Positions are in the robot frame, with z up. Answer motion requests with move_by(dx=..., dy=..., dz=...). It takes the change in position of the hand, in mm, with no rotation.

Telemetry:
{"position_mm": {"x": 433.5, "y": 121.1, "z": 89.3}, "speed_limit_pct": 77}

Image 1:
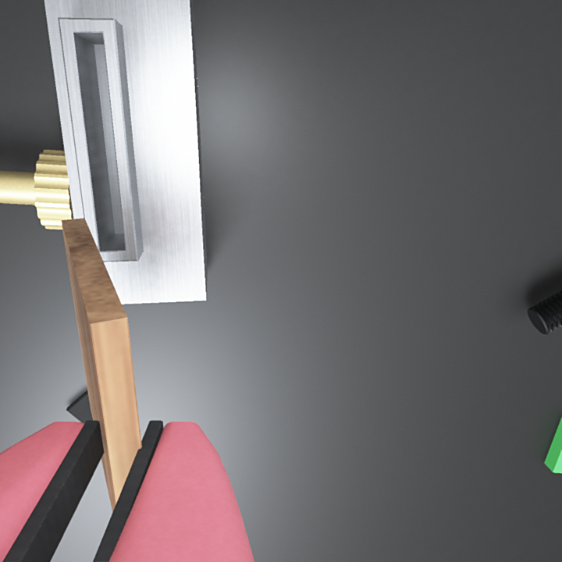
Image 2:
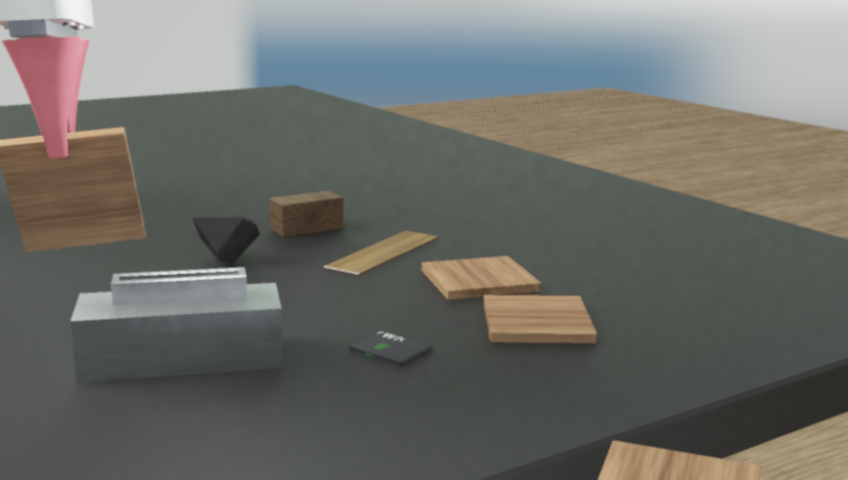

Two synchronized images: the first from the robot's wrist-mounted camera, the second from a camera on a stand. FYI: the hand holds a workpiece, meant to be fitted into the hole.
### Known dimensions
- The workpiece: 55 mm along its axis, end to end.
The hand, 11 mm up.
move_by(dx=0.0, dy=0.0, dz=11.0)
